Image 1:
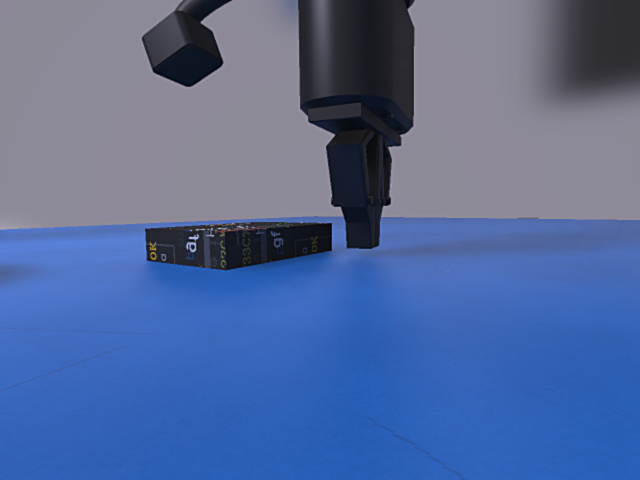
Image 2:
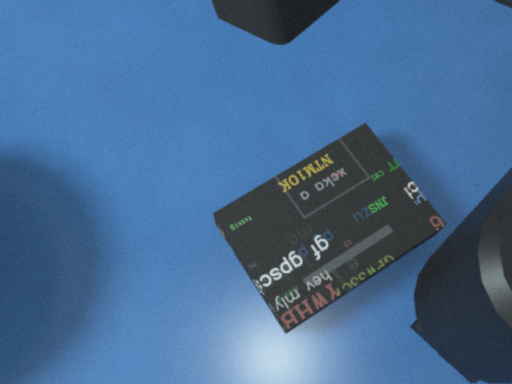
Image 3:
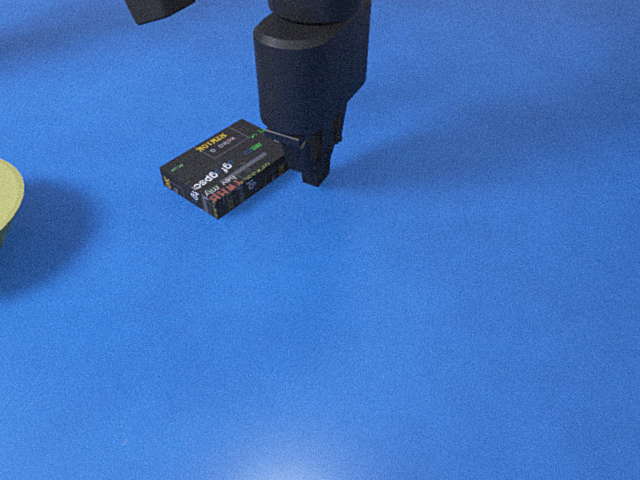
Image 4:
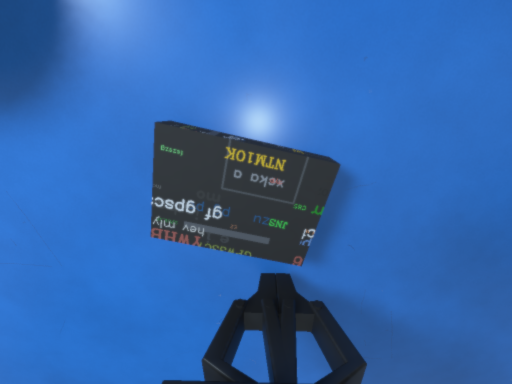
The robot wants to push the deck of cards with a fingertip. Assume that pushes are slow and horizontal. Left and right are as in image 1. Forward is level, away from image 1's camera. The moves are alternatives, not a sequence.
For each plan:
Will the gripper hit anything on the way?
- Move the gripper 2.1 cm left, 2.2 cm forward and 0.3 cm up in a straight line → Yes
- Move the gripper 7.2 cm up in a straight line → No
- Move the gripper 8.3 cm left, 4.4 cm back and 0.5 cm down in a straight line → Yes
